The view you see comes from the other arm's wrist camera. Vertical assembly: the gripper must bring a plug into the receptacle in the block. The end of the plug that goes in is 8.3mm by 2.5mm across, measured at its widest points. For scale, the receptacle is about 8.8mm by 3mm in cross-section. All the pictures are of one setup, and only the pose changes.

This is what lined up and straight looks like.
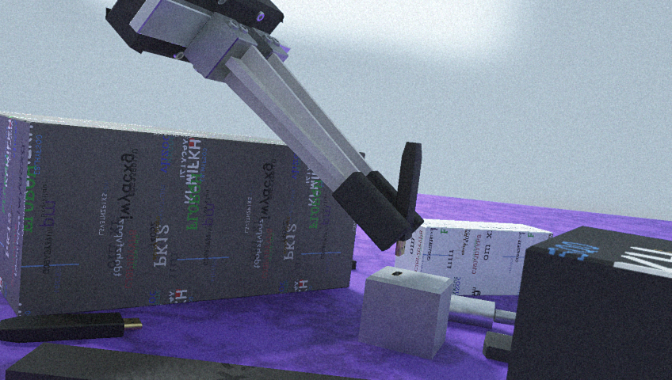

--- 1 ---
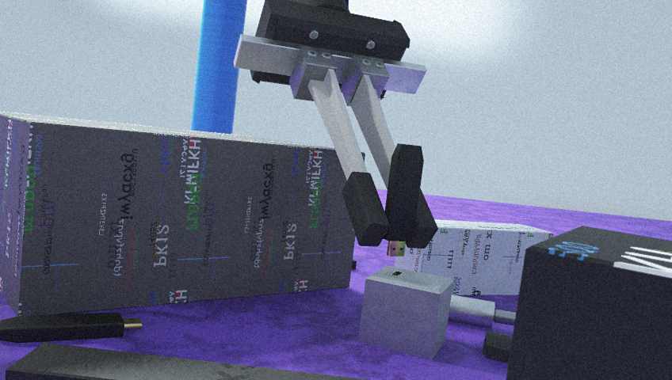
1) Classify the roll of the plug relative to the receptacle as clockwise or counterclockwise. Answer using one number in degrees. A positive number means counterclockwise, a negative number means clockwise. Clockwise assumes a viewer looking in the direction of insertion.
-43

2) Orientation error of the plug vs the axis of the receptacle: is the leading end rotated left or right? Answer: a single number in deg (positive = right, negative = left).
0

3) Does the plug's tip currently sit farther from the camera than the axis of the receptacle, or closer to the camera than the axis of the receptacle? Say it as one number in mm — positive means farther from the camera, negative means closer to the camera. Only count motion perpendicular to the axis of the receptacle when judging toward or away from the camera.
+2.2

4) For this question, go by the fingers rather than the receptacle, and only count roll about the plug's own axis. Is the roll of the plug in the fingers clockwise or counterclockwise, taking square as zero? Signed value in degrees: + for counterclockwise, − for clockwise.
+3

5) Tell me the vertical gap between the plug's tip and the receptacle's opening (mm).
7.1

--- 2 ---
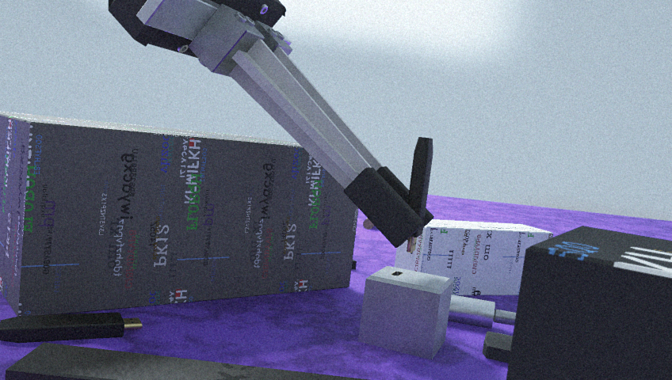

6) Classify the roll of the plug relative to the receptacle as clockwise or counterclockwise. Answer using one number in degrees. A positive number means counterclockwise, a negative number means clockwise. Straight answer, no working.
+3

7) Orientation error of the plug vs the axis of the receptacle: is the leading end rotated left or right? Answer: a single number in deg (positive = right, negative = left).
0

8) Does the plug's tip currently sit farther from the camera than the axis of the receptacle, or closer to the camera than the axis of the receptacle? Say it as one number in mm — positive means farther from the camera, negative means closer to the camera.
-1.4

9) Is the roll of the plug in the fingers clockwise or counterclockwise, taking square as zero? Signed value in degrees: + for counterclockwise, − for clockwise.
0

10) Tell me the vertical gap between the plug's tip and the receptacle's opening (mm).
10.8
